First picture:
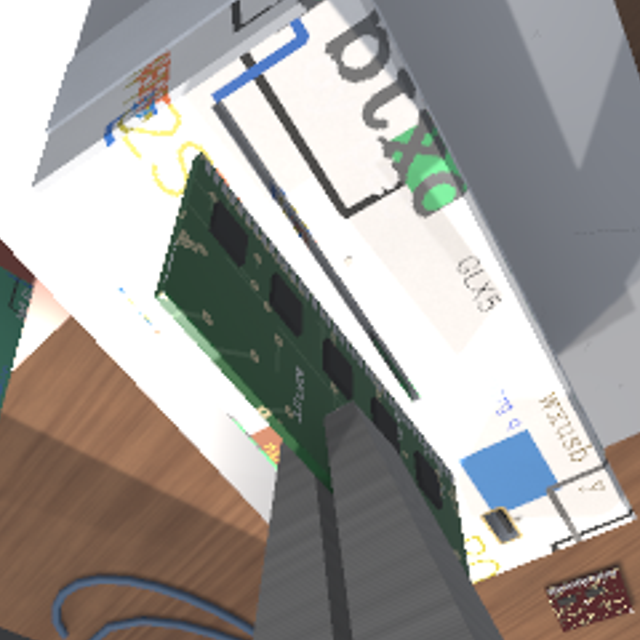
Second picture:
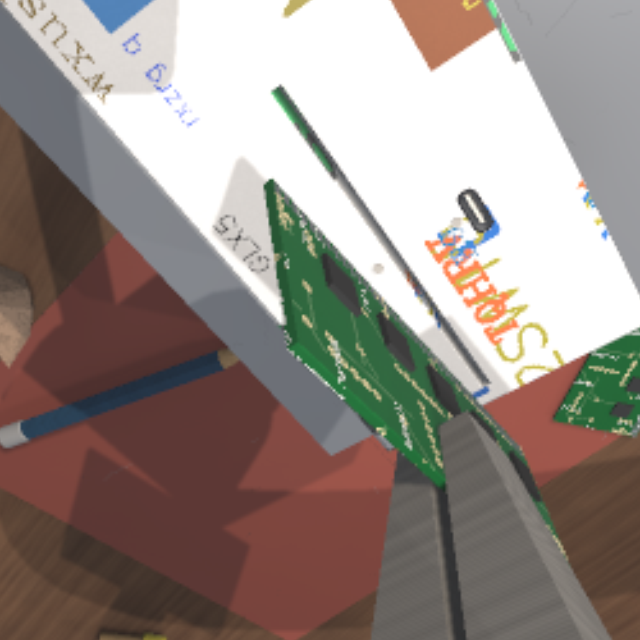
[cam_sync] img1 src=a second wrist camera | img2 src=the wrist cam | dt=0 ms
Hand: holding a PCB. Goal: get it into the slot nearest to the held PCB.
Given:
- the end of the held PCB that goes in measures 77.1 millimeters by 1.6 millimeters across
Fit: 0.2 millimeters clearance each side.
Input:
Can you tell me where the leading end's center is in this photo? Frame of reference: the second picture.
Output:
(412, 336)
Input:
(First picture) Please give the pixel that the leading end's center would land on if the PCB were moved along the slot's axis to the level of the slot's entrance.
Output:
(324, 262)
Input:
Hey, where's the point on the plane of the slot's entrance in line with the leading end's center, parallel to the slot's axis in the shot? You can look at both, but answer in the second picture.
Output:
(401, 266)
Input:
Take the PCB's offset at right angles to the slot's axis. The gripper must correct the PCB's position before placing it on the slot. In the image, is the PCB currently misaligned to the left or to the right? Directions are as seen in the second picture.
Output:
To the right
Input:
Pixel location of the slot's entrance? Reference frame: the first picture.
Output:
(329, 271)
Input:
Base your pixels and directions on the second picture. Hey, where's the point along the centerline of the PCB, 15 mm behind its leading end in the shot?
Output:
(430, 391)
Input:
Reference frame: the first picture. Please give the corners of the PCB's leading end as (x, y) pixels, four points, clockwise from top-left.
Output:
(200, 165), (208, 159), (448, 467), (441, 471)
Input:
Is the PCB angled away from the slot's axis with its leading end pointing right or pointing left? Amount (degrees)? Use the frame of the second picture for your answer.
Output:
6° left
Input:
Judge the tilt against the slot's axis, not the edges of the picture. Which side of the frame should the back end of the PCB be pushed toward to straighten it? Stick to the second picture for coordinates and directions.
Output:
Left
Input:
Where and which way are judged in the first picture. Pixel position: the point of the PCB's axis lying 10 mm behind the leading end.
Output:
(339, 368)
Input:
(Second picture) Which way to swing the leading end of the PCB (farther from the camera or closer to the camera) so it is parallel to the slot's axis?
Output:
farther
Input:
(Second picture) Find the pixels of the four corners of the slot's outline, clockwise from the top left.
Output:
(276, 98), (285, 92), (487, 380), (480, 384)
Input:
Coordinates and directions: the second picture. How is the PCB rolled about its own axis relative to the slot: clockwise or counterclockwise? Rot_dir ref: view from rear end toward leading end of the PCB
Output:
counterclockwise
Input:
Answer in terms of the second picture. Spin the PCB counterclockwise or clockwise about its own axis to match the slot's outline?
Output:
clockwise
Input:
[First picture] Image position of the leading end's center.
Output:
(338, 333)
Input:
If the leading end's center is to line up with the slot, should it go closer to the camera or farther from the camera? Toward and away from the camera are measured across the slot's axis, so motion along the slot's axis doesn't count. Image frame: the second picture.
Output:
closer
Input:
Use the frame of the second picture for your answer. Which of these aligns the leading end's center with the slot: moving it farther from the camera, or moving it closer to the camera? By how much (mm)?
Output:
2.2 mm closer
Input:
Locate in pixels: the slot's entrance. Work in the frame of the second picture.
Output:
(395, 257)
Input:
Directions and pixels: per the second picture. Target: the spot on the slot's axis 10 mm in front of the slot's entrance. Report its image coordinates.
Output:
(400, 285)
